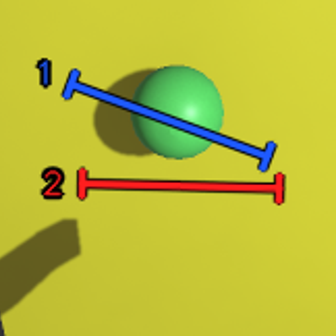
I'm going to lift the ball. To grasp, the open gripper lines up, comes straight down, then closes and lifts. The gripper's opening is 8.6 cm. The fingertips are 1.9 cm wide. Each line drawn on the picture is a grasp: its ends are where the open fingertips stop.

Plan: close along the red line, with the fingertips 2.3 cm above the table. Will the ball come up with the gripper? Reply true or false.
false
